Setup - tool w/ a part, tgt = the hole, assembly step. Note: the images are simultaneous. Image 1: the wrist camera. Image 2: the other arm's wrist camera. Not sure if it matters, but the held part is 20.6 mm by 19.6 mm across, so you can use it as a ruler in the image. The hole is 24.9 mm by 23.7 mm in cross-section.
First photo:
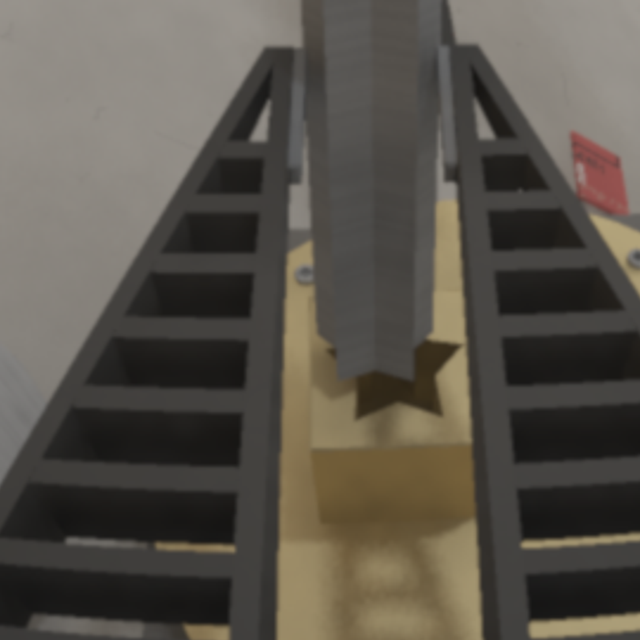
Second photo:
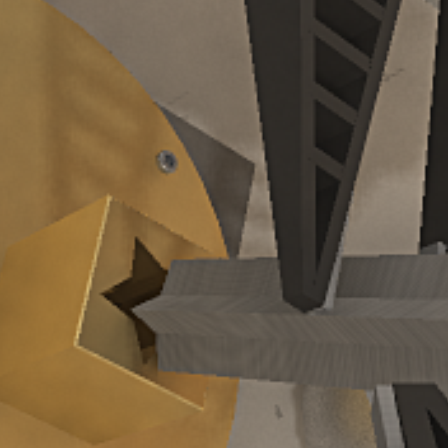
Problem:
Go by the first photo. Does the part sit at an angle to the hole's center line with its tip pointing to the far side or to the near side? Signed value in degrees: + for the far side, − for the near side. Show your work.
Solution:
If it were straight, the part would be seen about 30° from end-on
It's seen about 47° from end-on
Its rear end leans 47 - 30 = 17° to the far side, so its tip points to the near side
So: -17

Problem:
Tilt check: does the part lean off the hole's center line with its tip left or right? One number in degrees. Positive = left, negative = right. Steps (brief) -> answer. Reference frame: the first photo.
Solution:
Tip at (374, 346)
50 mm back along its center line: (372, 98)
If it were straight, that would be at (372, 164)
The difference has a component of 1.7 px left
At about 6.95 px/mm, that's 1.7 / 6.95 = 0.2 mm
Its rear end leans asin(0.2 / 50) = 0° that way
So: 0

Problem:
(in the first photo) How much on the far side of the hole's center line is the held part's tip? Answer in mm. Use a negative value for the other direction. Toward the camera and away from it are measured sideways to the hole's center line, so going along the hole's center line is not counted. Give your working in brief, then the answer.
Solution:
The first photo: tip at (374, 346), hole at (395, 366)
The second photo: tip at (180, 317), hole at (157, 302)
Let g be the gap along the axis, d the offset away from the first photo's camera, and s the offset to the right in the first photo
s ≈ -3.6 mm
In the first photo it looks 3.5 mm out along the axis: 0.49 g + 0.87 d + 0.02 s = 3.5
In the second photo it looks 2.9 mm out along the axis: 0.66 g - 0.53 d - 0.53 s = 2.9
Solving: g = 3.3 mm, d = 2.2 mm
So: 2.2
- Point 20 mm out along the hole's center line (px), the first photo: (396, 306)
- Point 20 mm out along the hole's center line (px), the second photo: (226, 273)
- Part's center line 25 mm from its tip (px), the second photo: (258, 320)
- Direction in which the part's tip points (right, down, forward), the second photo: [-0.50, -0.04, 0.86]
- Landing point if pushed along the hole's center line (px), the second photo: (169, 321)
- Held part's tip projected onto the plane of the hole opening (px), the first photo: (375, 355)

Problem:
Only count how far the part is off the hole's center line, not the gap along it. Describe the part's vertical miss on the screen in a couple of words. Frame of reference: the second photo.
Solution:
Too far down

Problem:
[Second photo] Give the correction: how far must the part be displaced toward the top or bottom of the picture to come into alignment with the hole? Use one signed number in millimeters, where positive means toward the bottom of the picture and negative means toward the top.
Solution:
-4.2 mm
